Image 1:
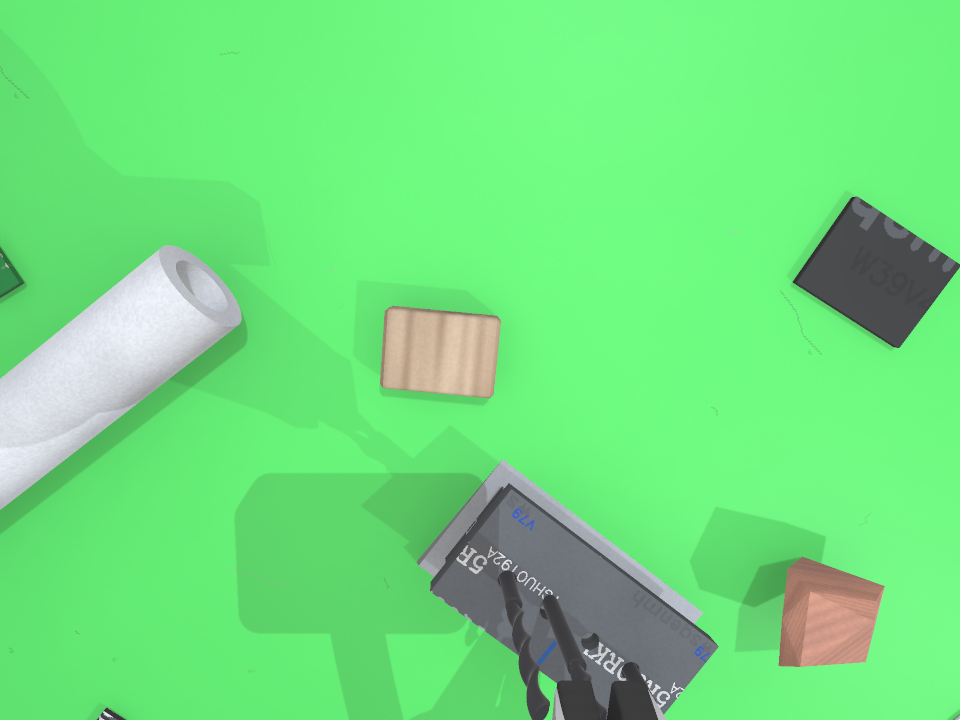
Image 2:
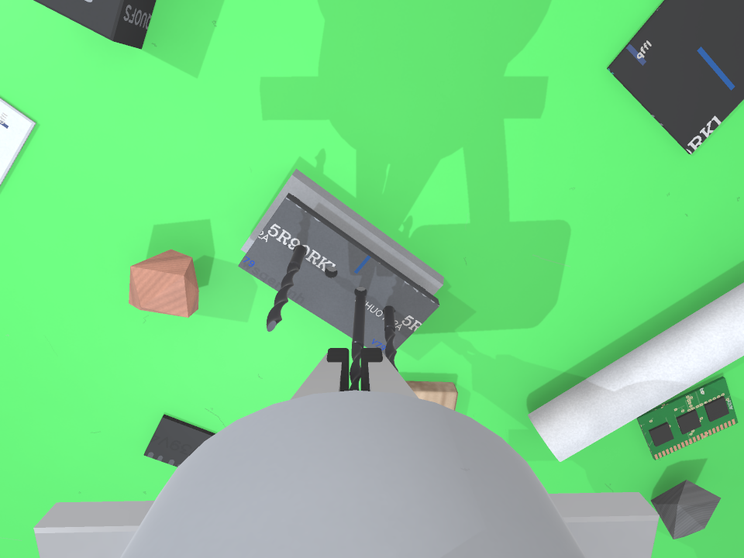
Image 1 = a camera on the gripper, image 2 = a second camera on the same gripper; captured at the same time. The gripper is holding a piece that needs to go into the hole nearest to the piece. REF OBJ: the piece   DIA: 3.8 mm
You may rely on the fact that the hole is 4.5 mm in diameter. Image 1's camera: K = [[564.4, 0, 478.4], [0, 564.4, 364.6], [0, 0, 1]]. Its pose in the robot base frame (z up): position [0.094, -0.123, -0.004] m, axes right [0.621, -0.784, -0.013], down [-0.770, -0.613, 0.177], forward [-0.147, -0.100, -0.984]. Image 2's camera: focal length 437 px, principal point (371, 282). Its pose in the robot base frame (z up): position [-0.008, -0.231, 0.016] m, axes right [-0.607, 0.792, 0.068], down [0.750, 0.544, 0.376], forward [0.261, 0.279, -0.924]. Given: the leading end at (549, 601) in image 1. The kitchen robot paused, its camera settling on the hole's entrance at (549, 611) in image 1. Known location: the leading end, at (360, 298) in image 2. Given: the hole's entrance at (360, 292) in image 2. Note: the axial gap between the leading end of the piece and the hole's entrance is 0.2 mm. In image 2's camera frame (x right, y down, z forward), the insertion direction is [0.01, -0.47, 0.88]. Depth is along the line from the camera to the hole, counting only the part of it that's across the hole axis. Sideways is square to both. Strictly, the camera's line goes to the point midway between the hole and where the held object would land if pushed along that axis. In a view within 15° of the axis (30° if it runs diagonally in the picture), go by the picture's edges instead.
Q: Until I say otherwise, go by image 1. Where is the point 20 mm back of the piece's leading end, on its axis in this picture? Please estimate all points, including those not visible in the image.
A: (568, 646)

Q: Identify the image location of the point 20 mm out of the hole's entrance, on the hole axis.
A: (567, 660)

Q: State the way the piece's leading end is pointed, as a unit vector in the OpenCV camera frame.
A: [-0.07, -0.04, 1.00]

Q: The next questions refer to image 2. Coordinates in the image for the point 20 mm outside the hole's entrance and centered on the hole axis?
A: (358, 322)

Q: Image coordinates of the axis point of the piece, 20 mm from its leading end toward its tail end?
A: (358, 330)

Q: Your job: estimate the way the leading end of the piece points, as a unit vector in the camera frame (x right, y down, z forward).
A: [0.01, -0.50, 0.87]

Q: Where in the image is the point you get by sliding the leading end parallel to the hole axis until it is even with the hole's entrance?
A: (360, 298)

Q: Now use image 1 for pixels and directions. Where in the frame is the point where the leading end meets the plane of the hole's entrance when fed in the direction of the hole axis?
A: (549, 601)

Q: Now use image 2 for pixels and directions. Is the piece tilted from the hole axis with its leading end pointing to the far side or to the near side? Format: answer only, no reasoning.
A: Near side

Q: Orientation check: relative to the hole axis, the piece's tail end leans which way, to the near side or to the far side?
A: Far side

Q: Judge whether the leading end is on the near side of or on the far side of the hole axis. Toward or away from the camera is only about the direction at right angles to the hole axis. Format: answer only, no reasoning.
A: Far side

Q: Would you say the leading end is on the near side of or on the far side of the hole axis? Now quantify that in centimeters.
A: 0.25 cm to the far side
